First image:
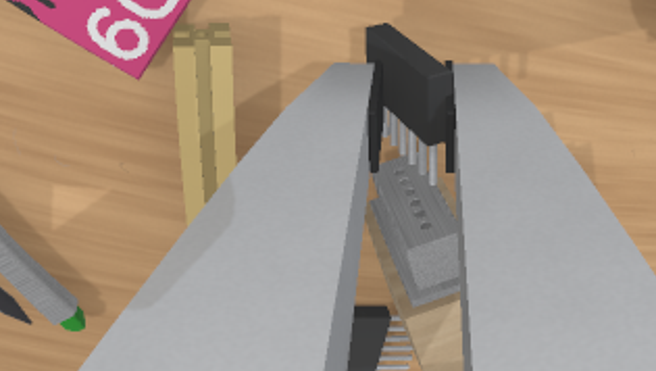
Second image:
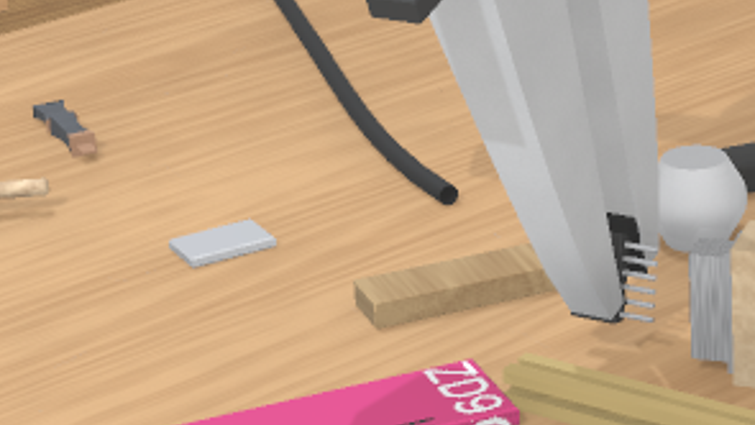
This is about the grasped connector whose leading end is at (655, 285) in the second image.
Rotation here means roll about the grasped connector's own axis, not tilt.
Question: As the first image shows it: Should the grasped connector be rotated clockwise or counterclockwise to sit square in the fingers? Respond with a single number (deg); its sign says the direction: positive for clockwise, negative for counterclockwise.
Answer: 29.7
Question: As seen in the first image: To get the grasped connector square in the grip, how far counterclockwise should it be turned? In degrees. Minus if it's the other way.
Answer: -29.7
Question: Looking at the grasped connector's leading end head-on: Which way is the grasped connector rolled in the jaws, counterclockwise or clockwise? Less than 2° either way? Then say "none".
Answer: Clockwise
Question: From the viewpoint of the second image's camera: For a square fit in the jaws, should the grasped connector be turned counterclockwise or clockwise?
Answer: Counterclockwise
